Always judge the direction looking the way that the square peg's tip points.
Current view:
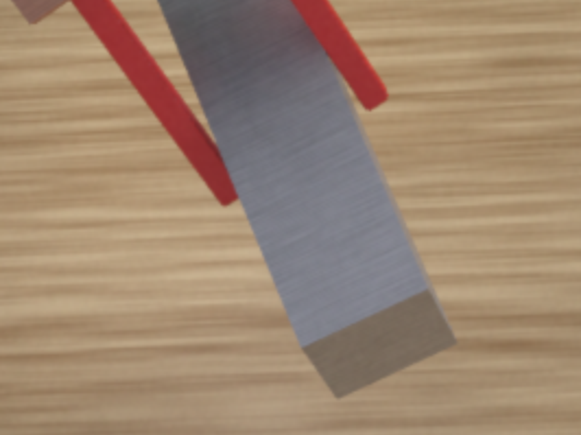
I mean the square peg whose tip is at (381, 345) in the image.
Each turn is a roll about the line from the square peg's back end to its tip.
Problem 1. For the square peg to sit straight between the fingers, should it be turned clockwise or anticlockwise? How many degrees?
clockwise, 7°
